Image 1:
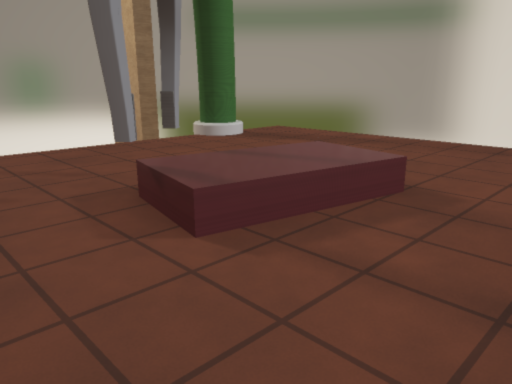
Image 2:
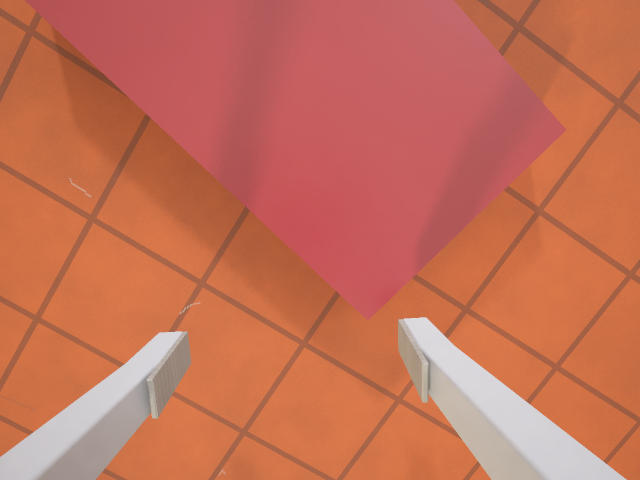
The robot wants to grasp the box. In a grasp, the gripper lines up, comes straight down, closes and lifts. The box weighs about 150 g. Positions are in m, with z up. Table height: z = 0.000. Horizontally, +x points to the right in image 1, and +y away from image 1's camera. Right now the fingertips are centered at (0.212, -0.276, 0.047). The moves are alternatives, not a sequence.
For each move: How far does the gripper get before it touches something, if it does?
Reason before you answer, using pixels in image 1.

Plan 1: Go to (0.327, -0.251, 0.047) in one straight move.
Path of the gripper's tip: (151, 133) to (285, 129)
Height above the table: 0.047 m to 0.047 m
Nothing is in the way.
Answer: All the way

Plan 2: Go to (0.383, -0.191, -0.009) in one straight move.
Path of the gripper's tip: (151, 133) to (332, 174)
Height above the table: 0.047 m to -0.009 m
After 0.061 m, a finger hits the box at (211, 156).
Answer: About 0.061 m

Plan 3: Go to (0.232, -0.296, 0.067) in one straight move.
Path of the gripper's tip: (151, 133) to (168, 111)
Height above the table: 0.047 m to 0.067 m
Nothing is in the way.
Answer: All the way

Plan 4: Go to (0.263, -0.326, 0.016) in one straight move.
Path of the gripper's tip: (151, 133) to (206, 182)
Height above the table: 0.047 m to 0.016 m
After 0.043 m, a finger hits the box at (154, 169).
Answer: About 0.043 m

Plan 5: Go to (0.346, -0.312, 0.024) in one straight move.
Path of the gripper's tip: (151, 133) to (315, 167)
Height above the table: 0.047 m to 0.024 m
After 0.106 m, a finger hits the box at (273, 169).
Answer: About 0.106 m
